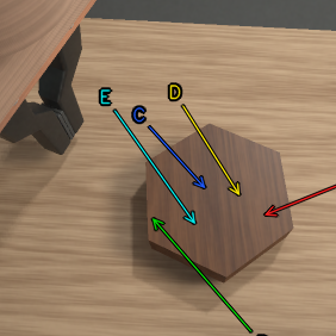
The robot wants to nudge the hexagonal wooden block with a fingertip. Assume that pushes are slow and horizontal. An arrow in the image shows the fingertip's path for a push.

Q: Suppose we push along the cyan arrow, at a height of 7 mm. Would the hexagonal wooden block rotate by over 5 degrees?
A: Yes.
